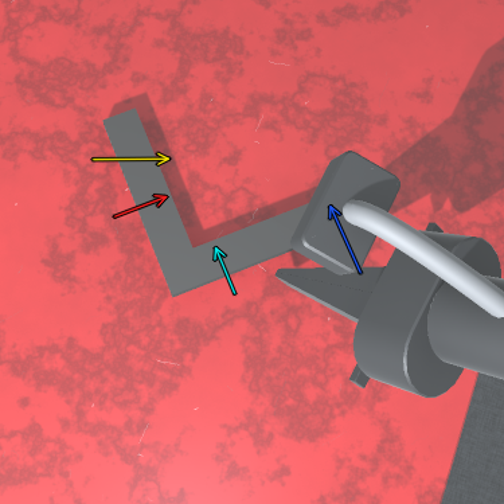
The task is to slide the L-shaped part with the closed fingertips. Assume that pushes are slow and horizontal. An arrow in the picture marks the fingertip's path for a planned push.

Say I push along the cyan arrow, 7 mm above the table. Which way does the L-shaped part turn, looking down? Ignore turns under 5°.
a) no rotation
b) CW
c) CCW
a
